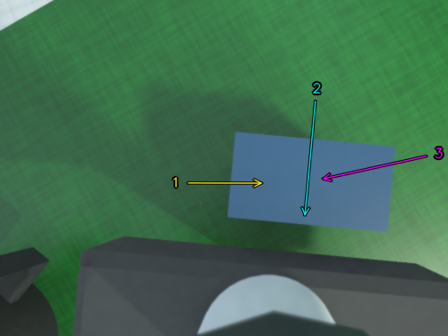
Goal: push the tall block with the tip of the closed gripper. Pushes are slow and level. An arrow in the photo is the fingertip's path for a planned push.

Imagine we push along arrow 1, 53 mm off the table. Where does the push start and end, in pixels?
From [188, 183] to [261, 183]

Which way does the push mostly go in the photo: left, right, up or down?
right

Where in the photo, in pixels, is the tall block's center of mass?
[299, 183]

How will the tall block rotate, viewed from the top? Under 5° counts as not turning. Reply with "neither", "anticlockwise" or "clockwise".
neither
